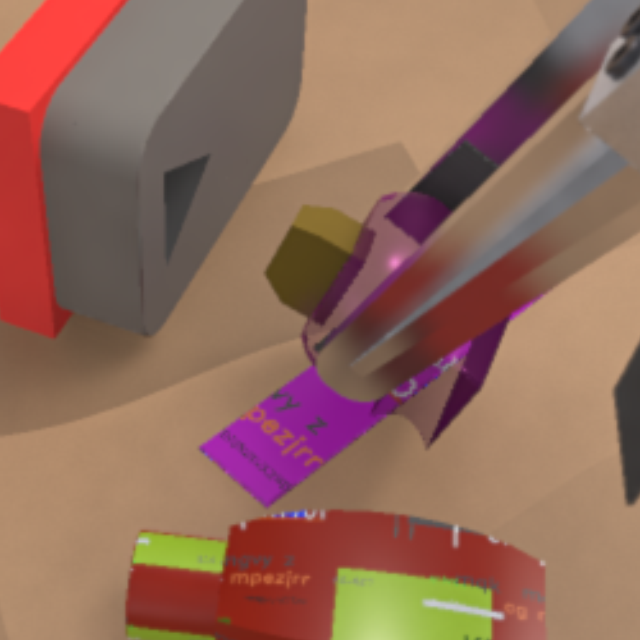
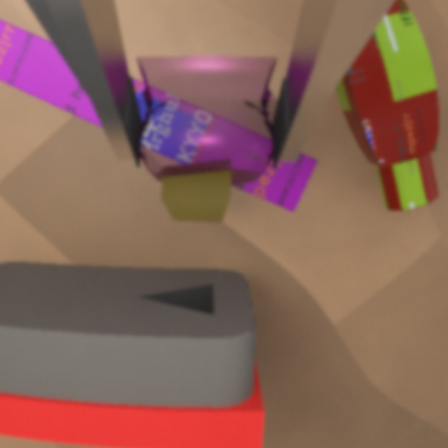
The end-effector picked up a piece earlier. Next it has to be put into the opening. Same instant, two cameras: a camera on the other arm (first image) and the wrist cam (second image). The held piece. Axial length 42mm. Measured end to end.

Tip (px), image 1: [286, 234]
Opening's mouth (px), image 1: [180, 198]
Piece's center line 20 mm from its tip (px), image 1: [379, 288]
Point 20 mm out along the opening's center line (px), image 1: [276, 228]
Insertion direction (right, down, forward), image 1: [-0.92, -0.31, 0.25]
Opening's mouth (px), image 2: [188, 297]
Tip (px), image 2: [206, 220]
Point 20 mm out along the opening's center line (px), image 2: [188, 230]
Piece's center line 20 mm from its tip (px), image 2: [206, 147]
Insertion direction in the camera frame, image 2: [-0.01, 1.00, 0.04]
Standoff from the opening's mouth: 0.024 m
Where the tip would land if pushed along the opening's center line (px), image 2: [205, 303]
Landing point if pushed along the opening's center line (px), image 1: [169, 198]

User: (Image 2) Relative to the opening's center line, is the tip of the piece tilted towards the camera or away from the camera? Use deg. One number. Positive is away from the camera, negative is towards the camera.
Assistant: -19

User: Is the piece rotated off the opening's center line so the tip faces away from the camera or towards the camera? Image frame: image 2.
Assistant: Towards

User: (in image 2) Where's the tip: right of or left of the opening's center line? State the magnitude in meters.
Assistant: 0.005 m right

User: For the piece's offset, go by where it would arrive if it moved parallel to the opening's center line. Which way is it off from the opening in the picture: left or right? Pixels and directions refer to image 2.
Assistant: Right

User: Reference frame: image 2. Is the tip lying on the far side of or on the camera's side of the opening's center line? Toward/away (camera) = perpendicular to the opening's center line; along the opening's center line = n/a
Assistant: Camera's side

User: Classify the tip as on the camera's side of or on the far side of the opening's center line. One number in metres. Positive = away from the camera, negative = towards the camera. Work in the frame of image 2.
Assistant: -0.004
